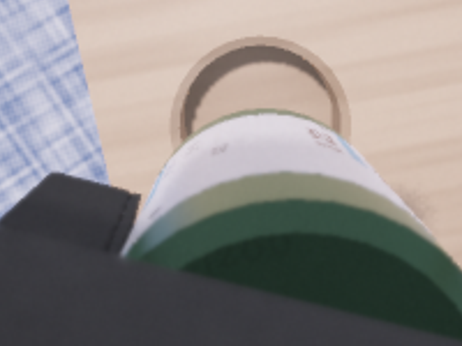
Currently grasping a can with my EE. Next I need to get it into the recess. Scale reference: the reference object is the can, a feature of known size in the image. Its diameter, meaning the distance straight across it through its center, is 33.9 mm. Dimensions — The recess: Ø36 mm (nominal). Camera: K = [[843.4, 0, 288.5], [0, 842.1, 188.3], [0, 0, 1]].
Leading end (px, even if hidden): [265, 221]

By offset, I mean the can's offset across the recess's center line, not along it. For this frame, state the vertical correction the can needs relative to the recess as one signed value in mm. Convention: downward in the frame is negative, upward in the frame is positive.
+5.1 mm

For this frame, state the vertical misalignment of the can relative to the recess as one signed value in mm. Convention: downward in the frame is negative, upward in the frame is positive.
-5.1 mm
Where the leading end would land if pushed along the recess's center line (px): [254, 151]

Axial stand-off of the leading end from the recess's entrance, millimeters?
Can't tell exactly when looking along the axis: about 49 to 68 mm. A look from the side would help.
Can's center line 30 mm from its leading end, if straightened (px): [274, 286]
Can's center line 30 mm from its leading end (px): [274, 286]

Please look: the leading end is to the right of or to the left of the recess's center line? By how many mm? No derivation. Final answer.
Left, 1.5 mm
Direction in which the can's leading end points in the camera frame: [-0.06, -0.20, 0.98]
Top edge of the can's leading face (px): [264, 120]
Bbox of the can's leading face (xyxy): [163, 120, 365, 317]
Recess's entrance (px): [261, 128]
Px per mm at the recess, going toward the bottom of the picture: 4.5
